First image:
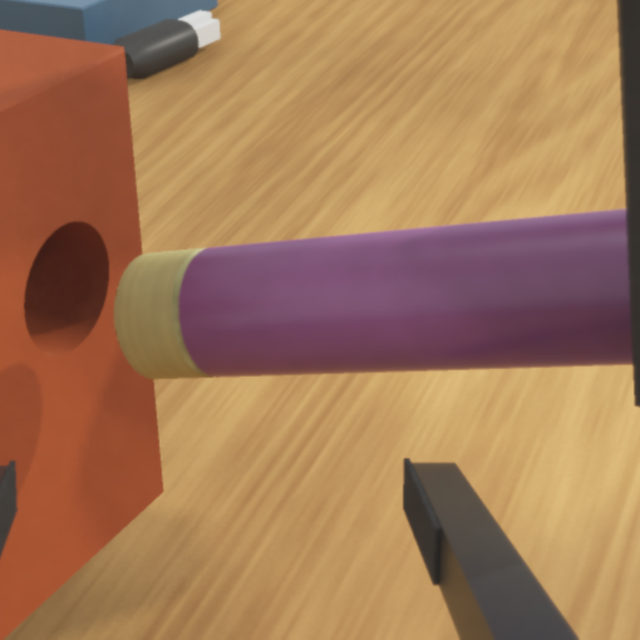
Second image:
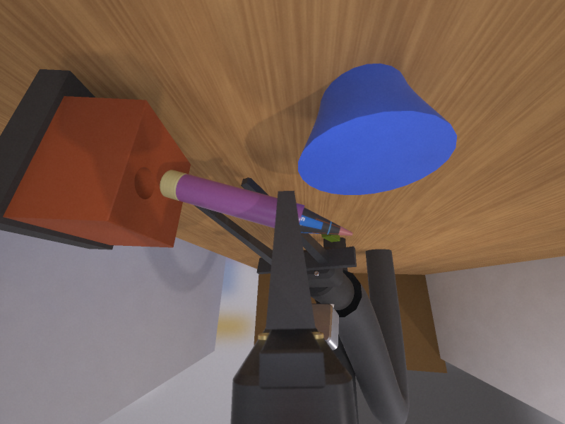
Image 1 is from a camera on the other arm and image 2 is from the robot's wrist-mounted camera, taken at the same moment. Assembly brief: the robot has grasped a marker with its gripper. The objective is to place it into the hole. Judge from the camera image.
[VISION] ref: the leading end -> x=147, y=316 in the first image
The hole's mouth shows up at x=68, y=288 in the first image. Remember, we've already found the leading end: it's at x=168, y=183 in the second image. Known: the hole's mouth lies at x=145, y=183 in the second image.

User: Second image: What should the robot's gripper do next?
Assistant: Swing the marker's back end 12 deg up in the image and 10 deg away from the camera, pivoting on its leading end. Move the marker 0.8 mm toward the camera. Then slide it straight in.
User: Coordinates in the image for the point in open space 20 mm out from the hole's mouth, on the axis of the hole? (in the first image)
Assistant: x=195, y=320
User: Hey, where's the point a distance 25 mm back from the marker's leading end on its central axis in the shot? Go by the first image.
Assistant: x=318, y=305
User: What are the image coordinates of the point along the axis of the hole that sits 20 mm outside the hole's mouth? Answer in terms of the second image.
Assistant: x=180, y=184
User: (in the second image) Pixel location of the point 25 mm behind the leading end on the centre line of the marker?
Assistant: x=208, y=194
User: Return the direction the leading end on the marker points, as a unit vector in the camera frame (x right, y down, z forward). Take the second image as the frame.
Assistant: [-0.96, -0.26, 0.13]
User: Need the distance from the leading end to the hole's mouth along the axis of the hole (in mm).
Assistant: 13.0 mm
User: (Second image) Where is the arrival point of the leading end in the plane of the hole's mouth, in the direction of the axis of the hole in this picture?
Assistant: x=146, y=182
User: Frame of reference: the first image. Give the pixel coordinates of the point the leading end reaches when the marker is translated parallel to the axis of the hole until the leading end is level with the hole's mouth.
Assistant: x=67, y=295
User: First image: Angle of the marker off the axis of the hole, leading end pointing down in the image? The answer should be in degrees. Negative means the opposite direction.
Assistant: 14
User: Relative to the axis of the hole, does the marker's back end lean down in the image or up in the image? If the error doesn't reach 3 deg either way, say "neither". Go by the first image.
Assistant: Up
